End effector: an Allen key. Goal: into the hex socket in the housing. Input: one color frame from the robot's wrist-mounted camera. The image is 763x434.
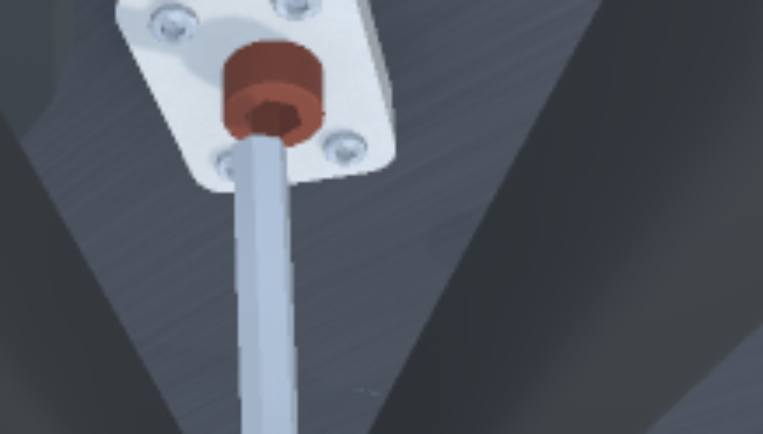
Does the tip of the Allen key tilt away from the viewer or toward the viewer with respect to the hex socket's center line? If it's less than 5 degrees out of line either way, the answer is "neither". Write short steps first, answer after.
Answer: Tip at (259, 144)
30 mm back along its center line: (269, 424)
If it were straight, that would be at (260, 390)
The difference has a component of 44.7 px away from the viewer
At about 5.32 px/mm, that's 44.7 / 5.32 = 8.4 mm
Its tail end leans asin(8.4 / 30) = 16° that way, so its tip points toward the viewer
Final answer: Toward

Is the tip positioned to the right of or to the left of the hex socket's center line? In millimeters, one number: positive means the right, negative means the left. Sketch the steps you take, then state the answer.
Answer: Tip at (259, 144), hex socket at (273, 119)
Gap along the axis ≈ 3.2 mm
Pushed straight in, it lands at (259, 121)
Its miss has a component of 13.7 px to the left
Scale that way ≈ 9.86 px/mm
Offset = 13.7 / 9.86 = 1.4 mm
Final answer: -1.4

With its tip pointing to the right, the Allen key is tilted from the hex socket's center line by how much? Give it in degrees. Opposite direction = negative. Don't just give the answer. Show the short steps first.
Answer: Tip at (259, 144)
30 mm back along its center line: (269, 424)
If it were straight, that would be at (260, 390)
The difference has a component of 9.0 px to the right
At about 10.78 px/mm, that's 9.0 / 10.78 = 0.8 mm
Its tail end leans asin(0.8 / 30) = 2° that way, so its tip points to the left
Final answer: -2
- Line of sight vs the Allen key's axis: 65 degrees
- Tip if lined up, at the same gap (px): (273, 141)
